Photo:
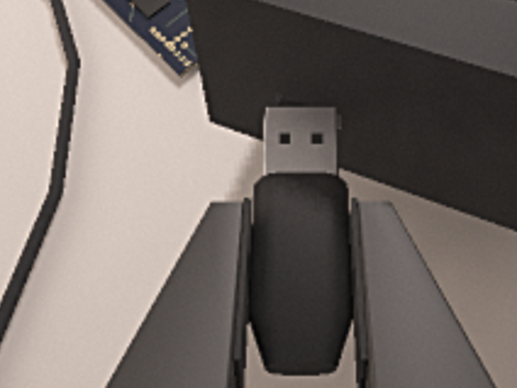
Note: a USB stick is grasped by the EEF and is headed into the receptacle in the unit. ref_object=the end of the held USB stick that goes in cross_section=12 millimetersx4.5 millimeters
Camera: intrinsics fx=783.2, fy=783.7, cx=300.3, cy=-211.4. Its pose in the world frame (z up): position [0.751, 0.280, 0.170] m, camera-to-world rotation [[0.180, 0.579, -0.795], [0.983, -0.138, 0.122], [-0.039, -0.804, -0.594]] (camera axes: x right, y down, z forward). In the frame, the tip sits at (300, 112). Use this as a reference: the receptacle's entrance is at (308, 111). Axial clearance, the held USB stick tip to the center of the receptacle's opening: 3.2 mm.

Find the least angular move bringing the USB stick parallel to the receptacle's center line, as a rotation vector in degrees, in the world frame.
[-1, -1, -21]
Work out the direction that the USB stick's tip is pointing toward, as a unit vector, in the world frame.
[-0.98, 0.18, 0.03]
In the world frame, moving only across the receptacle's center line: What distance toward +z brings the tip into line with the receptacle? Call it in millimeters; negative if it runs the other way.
-4.4
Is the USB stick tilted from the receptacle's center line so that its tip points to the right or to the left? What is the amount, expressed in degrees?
Left, 21 degrees
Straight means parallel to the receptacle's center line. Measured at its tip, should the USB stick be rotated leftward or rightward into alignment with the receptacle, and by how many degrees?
Rightward, 21°
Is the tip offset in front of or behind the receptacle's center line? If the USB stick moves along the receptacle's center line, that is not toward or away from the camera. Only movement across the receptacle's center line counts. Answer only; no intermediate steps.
In front
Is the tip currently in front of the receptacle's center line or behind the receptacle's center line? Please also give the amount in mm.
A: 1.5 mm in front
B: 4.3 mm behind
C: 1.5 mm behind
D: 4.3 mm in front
D
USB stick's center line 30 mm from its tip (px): (300, 313)
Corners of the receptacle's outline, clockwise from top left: (275, 92), (341, 114), (341, 130), (276, 108)
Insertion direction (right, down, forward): [0.36, -0.57, 0.74]
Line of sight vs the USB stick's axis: 60 degrees
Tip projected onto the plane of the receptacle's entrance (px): (307, 97)
